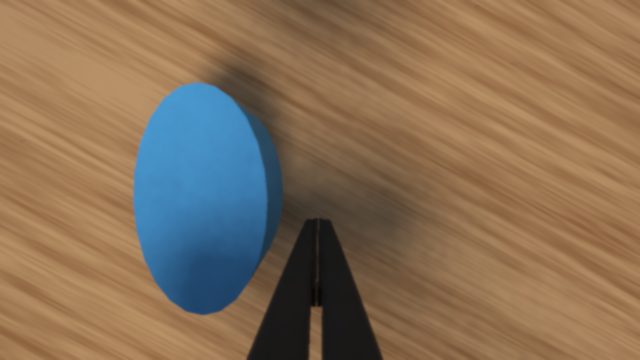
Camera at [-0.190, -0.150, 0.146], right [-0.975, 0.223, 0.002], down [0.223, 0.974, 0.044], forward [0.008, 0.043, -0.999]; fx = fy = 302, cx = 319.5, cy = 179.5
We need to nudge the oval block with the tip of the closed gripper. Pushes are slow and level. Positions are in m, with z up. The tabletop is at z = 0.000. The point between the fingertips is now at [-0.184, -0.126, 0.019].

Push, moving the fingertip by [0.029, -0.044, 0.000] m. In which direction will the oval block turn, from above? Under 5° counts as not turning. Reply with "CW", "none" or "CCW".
CCW

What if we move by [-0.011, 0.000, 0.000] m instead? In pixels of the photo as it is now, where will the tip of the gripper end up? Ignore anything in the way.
[342, 220]

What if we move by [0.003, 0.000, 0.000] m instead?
[310, 228]

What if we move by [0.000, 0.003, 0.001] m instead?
[319, 234]

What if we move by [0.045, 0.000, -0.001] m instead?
[216, 249]

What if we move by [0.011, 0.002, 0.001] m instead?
[293, 238]

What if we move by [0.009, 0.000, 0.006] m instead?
[295, 234]
